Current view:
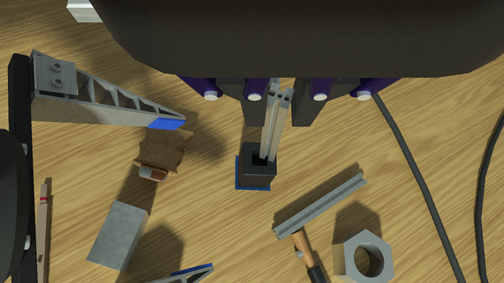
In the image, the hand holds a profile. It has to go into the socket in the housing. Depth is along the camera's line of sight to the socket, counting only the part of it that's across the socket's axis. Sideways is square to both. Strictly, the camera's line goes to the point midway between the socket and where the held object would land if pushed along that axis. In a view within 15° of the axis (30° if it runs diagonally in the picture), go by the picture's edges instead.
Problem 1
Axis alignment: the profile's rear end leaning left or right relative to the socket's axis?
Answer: Left

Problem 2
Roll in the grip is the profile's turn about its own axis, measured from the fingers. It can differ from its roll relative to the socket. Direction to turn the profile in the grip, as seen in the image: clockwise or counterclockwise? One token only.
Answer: counterclockwise

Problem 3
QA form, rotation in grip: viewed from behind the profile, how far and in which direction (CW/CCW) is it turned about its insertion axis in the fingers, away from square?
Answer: 19° CW

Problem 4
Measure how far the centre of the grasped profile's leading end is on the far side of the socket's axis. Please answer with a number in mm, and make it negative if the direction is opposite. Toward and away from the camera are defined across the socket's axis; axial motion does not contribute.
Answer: 2

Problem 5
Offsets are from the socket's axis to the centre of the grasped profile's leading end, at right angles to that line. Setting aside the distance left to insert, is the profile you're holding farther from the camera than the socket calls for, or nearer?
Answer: Farther

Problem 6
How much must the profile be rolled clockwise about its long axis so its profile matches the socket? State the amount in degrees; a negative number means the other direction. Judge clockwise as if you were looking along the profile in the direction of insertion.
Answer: -19

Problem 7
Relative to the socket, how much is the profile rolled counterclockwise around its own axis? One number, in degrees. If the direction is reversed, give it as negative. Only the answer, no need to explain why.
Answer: -19

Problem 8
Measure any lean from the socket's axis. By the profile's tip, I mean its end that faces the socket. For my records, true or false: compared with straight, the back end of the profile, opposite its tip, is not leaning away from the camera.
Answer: True

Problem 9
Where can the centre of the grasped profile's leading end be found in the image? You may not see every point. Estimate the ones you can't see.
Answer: [268, 153]

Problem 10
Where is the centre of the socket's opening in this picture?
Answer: [259, 158]

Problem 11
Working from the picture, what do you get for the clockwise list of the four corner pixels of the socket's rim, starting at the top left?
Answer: [251, 150], [267, 151], [267, 166], [252, 165]

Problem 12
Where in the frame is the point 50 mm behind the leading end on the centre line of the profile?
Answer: [273, 128]

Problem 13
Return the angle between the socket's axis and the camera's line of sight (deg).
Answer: 21 degrees

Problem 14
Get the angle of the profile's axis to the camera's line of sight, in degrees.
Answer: 16 degrees

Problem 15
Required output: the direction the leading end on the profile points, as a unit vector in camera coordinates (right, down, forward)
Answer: [0.00, 0.31, 0.95]

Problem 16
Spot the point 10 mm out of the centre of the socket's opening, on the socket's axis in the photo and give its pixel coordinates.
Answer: [261, 153]

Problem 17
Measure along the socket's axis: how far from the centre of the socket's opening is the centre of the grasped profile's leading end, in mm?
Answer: 12 mm

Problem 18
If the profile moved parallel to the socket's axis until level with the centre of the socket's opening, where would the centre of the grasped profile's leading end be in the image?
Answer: [265, 158]
